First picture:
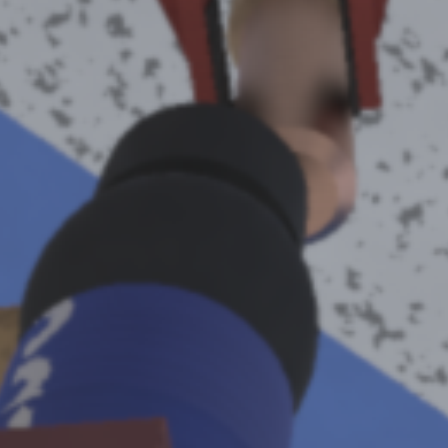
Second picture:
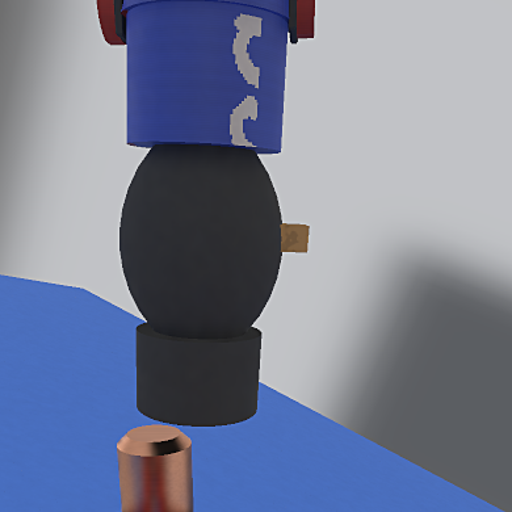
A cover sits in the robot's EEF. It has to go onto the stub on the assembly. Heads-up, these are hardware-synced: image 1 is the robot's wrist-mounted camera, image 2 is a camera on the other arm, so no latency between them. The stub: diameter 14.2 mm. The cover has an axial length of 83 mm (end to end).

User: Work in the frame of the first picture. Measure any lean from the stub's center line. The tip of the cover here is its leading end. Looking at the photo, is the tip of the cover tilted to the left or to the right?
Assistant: To the right.
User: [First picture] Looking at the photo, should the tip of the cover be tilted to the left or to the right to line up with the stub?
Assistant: To the left.
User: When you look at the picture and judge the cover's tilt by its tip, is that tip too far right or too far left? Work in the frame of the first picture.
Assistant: The tip is too far right.
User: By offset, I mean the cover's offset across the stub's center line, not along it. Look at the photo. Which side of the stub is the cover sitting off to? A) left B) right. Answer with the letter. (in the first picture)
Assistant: A
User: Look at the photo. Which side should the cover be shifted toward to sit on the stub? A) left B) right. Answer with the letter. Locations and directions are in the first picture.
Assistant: B
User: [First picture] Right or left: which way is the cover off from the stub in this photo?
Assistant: It's off to the left.
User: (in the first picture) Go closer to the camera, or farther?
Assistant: Farther.
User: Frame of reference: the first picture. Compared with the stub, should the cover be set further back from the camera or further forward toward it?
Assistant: Further back
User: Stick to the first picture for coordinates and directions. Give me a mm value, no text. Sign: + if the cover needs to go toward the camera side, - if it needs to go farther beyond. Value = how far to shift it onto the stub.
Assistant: -1.5
